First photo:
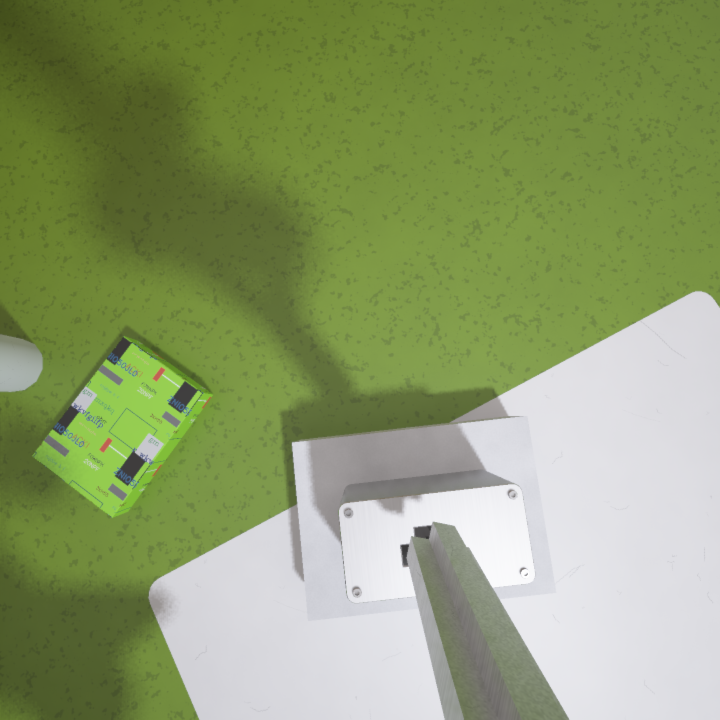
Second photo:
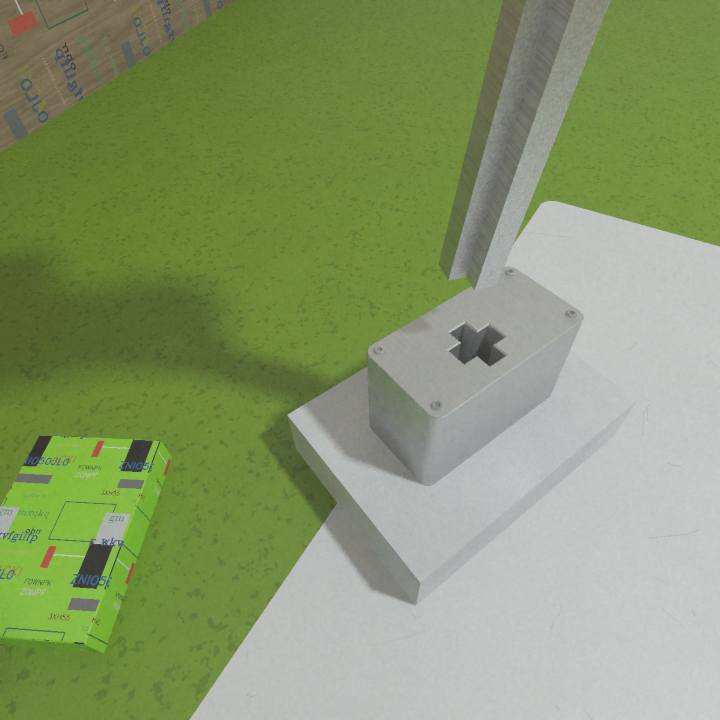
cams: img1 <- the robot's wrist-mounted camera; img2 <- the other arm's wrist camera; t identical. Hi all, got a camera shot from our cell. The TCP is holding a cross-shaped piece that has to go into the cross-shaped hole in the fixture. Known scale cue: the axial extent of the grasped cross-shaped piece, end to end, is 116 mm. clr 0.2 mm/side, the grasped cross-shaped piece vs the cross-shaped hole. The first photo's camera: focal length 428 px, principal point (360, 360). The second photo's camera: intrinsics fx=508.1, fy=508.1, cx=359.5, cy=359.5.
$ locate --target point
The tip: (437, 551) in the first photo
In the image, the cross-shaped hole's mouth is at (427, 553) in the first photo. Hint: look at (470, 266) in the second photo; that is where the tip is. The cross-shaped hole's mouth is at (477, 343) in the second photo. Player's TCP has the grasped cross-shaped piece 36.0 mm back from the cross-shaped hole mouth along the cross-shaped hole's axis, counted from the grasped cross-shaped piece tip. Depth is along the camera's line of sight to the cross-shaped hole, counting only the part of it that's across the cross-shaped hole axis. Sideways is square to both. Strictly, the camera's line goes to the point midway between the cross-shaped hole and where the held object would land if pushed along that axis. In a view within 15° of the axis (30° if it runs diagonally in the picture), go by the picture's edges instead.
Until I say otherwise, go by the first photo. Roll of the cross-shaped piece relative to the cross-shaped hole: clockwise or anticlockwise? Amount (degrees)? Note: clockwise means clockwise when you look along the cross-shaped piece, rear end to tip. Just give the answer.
17.6° clockwise

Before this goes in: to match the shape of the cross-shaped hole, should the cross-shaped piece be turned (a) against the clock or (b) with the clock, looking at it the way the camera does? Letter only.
a

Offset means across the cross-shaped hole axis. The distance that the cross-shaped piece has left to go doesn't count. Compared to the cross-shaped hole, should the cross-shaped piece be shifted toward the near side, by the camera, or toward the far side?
Toward the far side, 10.3 mm.

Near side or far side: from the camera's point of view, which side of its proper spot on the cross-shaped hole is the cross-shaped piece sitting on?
Near side

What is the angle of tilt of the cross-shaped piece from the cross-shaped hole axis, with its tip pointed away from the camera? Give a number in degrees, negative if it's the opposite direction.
-7.3
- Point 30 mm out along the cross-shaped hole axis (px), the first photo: (437, 574)
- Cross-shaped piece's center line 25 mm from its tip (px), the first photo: (450, 582)
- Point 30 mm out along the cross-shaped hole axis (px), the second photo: (487, 293)
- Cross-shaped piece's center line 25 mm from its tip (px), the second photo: (486, 218)
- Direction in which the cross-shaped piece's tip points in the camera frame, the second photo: [-0.04, 0.55, 0.83]
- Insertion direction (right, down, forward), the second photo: [0.04, 0.64, 0.77]
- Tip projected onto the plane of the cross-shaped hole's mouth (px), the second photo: (460, 328)
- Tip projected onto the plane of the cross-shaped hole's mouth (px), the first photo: (425, 529)
